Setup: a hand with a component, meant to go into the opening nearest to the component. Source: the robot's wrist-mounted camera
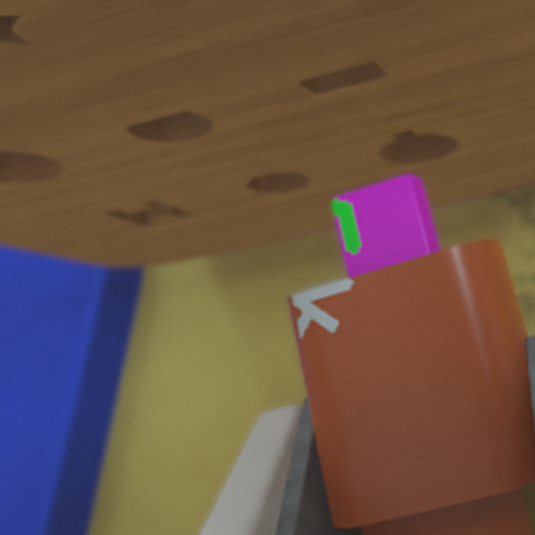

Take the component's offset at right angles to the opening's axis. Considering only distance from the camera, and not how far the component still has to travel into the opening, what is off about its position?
It is too close to the camera

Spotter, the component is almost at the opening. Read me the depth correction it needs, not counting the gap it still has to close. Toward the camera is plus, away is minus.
-2.8 mm

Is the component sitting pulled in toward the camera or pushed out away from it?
Pulled in toward the camera, 2.8 mm.

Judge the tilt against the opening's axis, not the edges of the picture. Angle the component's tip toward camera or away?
away

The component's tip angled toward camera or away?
toward

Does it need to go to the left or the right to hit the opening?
left

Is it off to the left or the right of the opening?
right

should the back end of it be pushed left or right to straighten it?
left

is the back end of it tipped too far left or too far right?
right

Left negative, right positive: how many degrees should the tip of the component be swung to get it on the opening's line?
8.1°
